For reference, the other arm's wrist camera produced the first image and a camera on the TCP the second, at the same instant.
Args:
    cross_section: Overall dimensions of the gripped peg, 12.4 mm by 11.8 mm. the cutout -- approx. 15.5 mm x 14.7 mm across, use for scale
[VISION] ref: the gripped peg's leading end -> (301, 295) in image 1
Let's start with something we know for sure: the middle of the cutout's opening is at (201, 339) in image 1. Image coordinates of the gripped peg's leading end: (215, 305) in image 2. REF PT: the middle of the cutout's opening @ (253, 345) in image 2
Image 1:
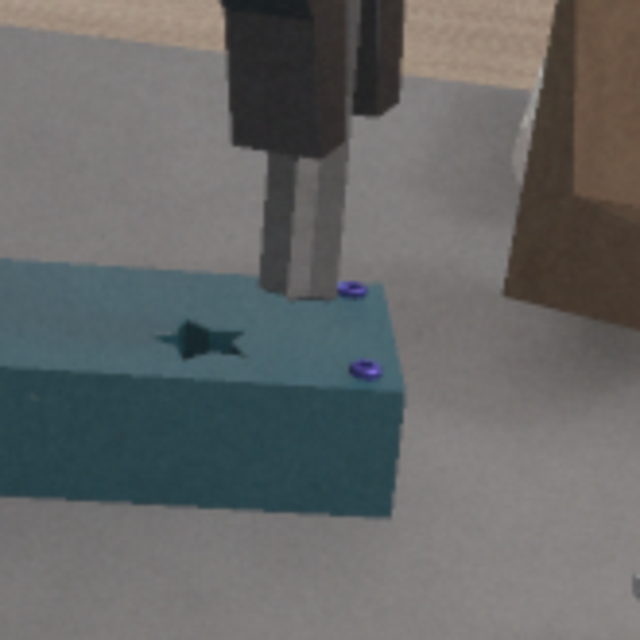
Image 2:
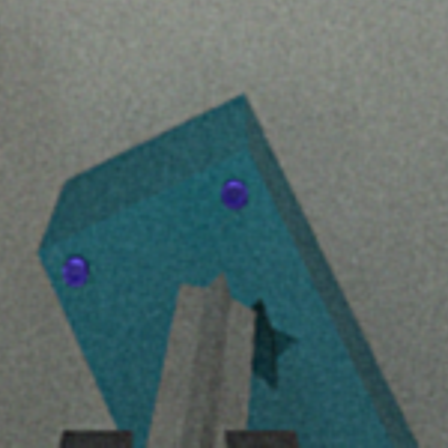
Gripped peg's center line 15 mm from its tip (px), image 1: (309, 197)
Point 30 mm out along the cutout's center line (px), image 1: (215, 151)
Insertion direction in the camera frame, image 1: [-0.09, 0.94, 0.33]
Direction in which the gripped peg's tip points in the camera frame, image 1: [-0.08, 0.97, 0.21]
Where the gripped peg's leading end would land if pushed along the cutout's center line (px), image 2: (216, 266)
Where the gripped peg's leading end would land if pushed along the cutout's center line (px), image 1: (296, 346)
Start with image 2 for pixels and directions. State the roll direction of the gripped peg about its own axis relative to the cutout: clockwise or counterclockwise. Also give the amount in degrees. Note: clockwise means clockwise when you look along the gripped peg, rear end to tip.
Clockwise, 4°
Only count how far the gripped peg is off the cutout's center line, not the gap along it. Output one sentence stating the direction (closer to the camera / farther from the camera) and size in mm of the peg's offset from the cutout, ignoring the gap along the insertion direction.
The peg is 12.9 mm closer to the camera.
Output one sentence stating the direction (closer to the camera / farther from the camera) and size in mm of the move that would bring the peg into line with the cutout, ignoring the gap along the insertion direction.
Move it 12.9 mm farther from the camera.
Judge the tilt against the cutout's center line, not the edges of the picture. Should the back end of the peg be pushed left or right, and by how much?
Right, 6°
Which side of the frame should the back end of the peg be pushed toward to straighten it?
Right
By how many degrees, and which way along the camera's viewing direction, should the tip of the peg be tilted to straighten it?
3° away from the camera
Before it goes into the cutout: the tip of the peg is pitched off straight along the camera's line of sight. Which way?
Toward the lens
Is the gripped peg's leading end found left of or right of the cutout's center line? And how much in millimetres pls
Left, 6.3 mm
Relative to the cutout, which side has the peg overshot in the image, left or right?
Left
